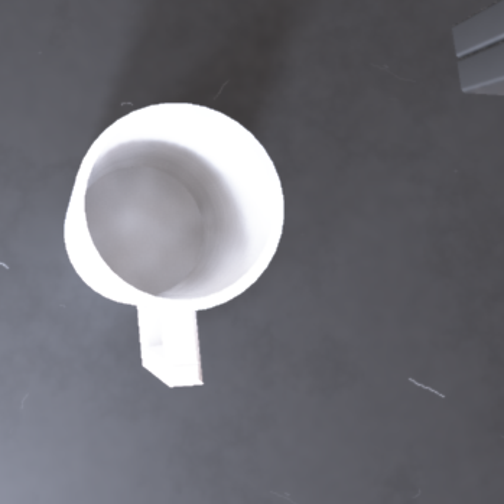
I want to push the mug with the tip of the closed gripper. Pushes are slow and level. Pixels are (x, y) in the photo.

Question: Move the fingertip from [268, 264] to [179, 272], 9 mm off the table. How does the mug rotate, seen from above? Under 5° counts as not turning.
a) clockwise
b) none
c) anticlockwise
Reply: a
